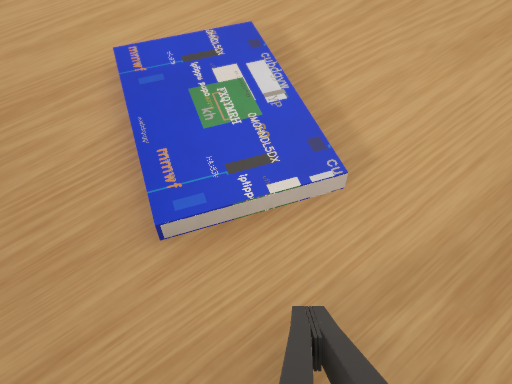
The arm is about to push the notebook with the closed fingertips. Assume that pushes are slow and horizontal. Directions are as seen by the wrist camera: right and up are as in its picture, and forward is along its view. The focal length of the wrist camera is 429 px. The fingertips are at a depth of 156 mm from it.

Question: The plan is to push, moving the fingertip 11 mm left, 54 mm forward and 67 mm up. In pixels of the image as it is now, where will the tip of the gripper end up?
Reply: (273, 151)

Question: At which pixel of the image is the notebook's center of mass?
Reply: (214, 109)

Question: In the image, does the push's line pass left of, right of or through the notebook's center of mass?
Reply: Right of it

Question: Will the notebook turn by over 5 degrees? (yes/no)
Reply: yes

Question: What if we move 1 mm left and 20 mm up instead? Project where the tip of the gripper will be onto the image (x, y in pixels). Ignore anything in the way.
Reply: (306, 264)
